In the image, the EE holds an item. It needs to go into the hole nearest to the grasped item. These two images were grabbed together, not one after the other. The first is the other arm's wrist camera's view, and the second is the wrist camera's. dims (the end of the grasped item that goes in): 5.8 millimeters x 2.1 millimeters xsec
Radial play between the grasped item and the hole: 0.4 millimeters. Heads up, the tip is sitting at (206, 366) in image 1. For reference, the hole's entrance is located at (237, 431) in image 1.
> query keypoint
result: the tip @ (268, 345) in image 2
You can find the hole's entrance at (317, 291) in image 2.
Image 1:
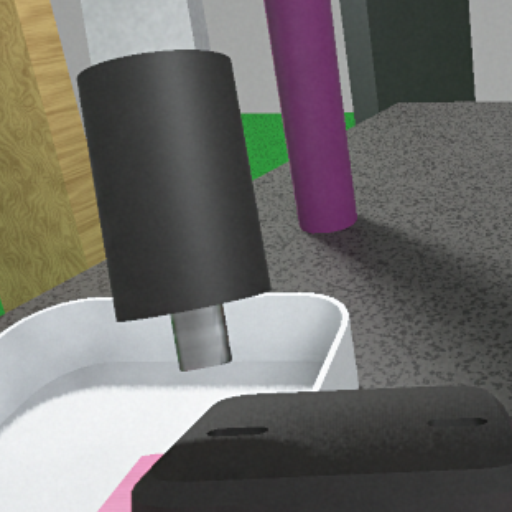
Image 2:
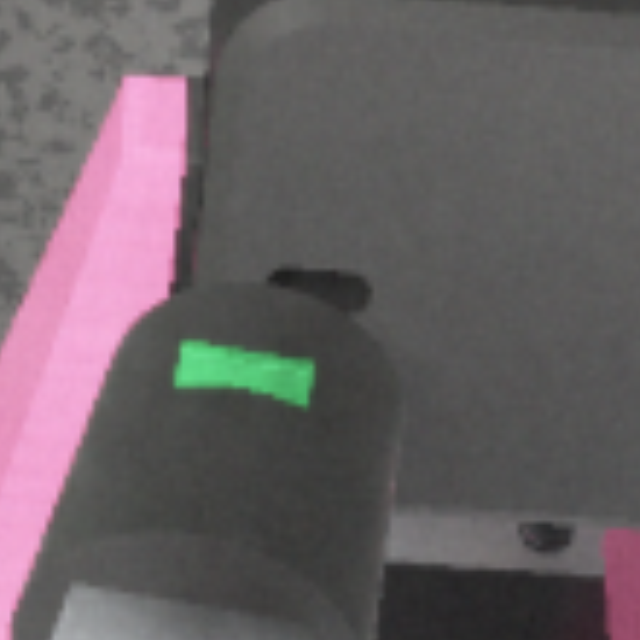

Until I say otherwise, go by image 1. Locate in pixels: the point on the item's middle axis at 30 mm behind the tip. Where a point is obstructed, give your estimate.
(160, 99)

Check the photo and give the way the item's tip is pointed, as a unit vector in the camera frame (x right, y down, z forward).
[0.18, 0.98, -0.05]

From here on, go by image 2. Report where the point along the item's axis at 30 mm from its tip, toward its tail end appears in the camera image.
(195, 627)

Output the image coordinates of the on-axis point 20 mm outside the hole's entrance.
(336, 457)

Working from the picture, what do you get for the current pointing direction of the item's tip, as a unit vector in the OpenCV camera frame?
[0.15, -0.40, 0.90]

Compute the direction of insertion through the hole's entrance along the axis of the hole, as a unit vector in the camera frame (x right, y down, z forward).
[0.00, -0.42, 0.91]

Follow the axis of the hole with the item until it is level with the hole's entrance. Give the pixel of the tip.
(264, 290)

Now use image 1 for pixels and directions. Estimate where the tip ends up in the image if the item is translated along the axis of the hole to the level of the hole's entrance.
(207, 433)

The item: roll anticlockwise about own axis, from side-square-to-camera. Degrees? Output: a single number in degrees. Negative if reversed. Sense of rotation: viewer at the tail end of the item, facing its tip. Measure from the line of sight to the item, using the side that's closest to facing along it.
-18

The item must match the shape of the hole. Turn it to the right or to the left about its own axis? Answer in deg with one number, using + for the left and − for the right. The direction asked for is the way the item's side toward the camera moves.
-1

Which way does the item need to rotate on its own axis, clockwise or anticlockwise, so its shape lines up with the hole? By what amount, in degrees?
Anticlockwise, 1°

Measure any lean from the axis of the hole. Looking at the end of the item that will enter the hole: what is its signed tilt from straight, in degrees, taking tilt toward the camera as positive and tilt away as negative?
2°

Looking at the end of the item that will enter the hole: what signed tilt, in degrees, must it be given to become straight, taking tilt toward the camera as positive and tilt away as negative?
-2°
